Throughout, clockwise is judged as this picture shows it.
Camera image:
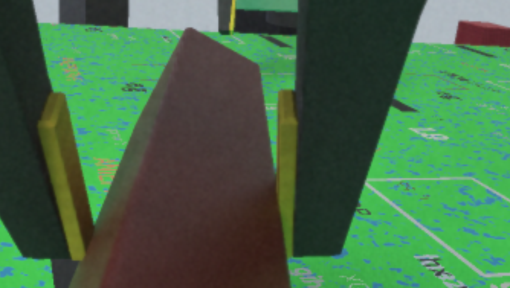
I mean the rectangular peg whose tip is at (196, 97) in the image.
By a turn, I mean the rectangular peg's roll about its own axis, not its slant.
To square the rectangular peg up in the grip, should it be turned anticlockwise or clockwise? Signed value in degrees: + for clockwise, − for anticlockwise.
-30.0
